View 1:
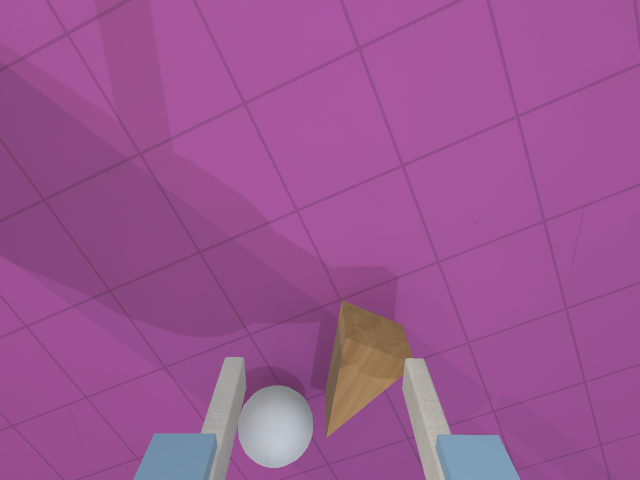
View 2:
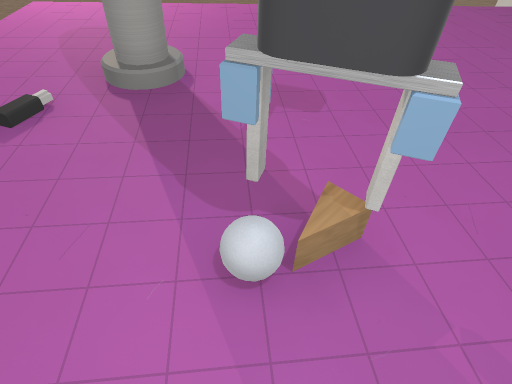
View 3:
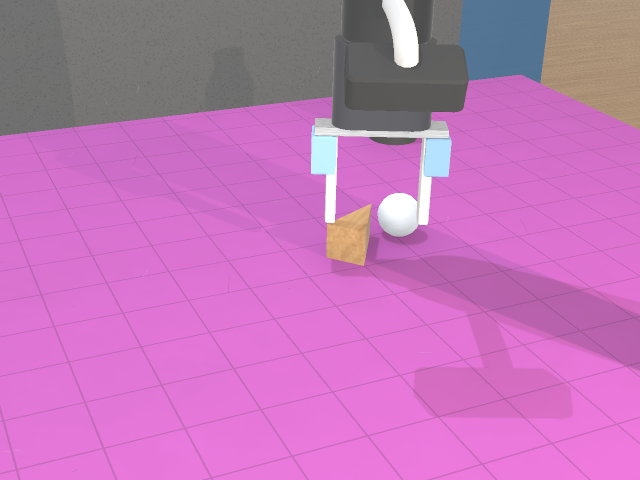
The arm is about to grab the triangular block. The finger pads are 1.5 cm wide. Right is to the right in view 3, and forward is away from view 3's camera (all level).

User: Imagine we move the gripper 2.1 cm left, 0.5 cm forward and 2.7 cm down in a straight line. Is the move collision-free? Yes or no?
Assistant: No
